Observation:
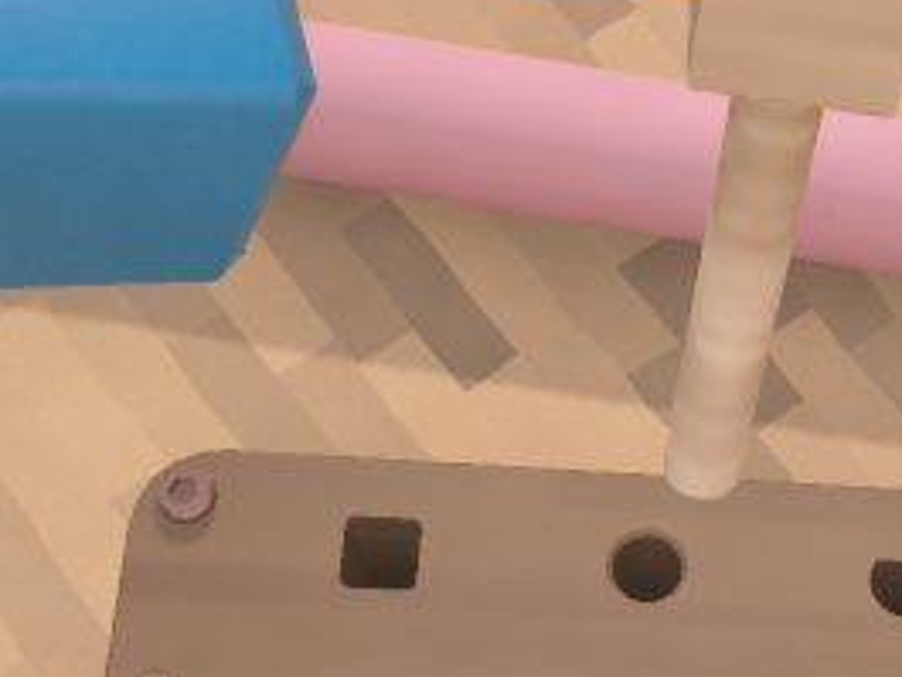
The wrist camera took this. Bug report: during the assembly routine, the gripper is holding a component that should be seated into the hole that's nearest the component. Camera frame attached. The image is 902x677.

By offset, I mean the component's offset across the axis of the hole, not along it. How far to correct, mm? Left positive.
5 mm
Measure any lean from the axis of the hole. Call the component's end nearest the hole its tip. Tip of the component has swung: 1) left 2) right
1
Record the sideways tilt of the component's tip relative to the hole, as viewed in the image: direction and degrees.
Left, 5°
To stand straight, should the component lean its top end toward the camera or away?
toward
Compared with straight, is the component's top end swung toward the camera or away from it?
The top end is swung away from the camera.
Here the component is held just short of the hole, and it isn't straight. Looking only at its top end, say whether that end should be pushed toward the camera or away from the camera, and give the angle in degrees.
Toward the camera, 21°
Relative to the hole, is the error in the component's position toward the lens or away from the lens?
Away from the lens
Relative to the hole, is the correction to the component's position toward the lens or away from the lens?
Toward the lens
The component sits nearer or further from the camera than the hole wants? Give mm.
Further, 1 mm.
